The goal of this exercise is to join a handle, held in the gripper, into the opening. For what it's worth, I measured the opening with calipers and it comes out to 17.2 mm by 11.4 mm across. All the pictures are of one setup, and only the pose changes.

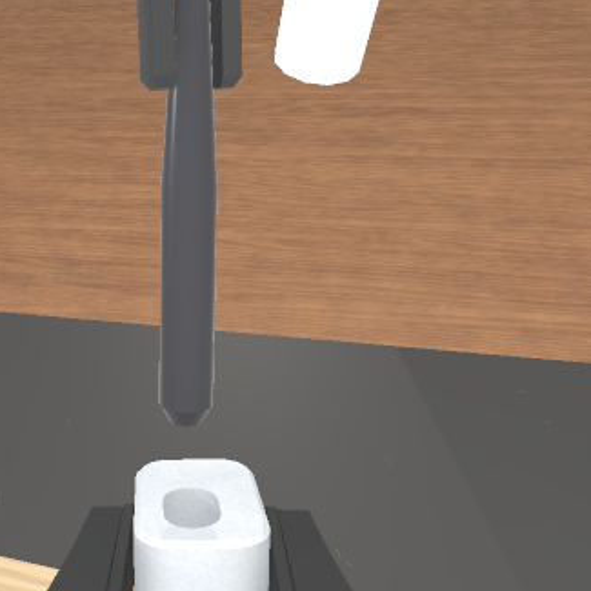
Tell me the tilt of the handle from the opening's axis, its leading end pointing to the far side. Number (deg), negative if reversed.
0

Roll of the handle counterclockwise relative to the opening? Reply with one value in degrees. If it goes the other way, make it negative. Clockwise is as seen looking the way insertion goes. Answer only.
-3

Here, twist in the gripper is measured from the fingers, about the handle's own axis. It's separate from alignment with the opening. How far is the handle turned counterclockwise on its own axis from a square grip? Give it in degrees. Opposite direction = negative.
-22

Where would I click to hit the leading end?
[185, 417]

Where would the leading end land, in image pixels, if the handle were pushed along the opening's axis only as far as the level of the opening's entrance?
[185, 504]

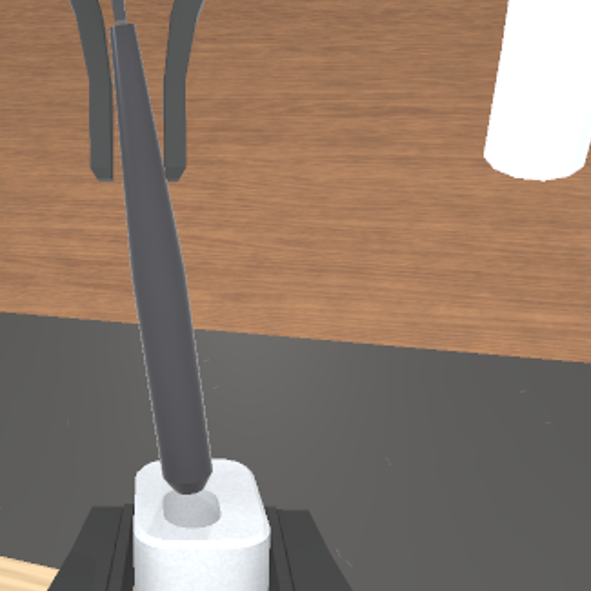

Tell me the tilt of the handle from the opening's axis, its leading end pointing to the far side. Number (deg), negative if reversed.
1

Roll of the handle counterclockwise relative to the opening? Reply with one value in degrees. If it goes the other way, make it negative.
0

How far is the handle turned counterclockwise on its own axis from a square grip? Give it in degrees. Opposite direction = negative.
0

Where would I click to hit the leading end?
[189, 483]

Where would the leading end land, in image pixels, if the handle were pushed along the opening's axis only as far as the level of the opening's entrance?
[189, 496]

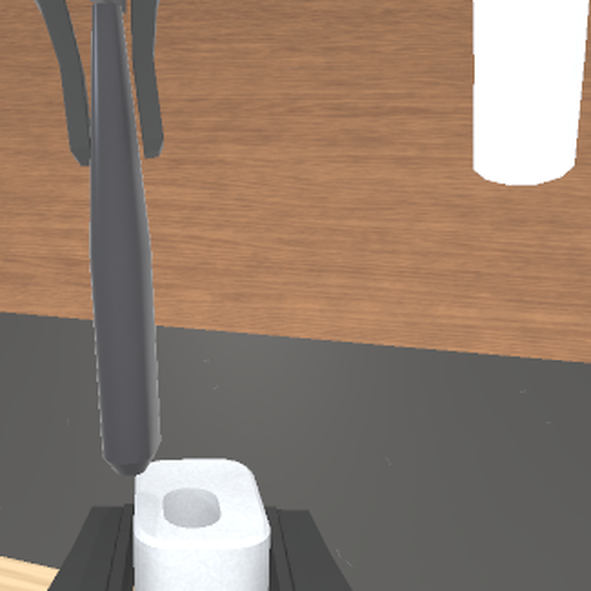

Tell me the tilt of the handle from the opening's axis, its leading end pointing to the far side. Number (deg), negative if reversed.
0

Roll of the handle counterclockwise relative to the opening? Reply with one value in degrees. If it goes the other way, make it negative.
-16

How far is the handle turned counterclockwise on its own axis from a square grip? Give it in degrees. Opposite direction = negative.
-16

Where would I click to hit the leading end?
[133, 465]

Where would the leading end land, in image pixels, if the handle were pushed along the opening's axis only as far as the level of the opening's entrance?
[133, 493]
